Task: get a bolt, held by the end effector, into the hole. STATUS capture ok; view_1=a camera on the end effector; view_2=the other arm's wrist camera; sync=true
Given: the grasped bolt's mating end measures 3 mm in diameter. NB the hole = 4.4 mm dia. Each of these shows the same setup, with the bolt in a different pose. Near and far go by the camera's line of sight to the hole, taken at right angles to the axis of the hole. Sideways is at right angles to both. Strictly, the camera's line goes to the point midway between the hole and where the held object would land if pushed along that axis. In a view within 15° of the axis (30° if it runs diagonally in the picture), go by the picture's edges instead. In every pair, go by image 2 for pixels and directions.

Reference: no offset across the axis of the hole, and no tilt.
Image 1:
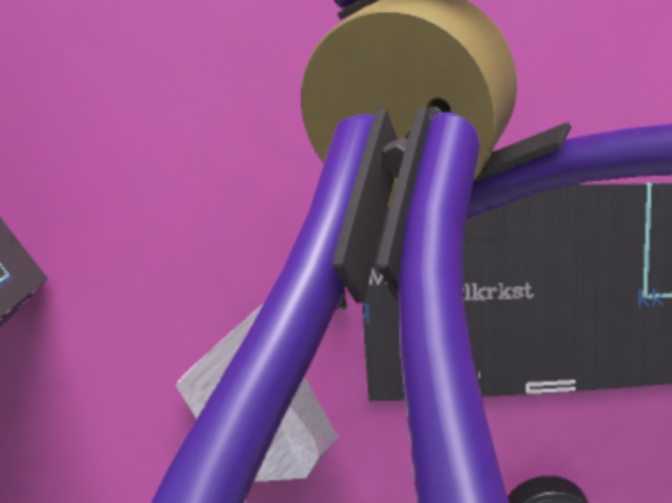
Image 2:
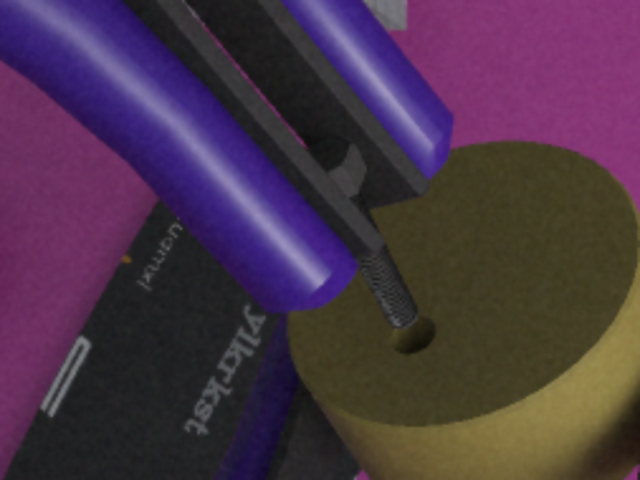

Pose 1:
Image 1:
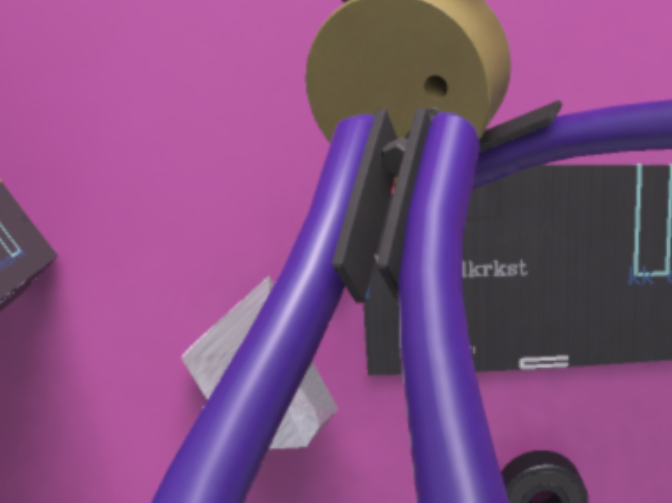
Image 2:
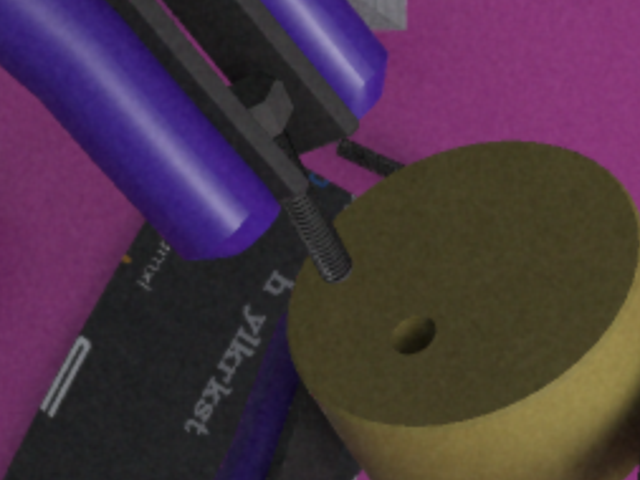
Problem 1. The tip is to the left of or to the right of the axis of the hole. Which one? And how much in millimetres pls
3.2 mm left
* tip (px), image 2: (337, 271)
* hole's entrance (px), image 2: (413, 334)
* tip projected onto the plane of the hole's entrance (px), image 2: (384, 354)
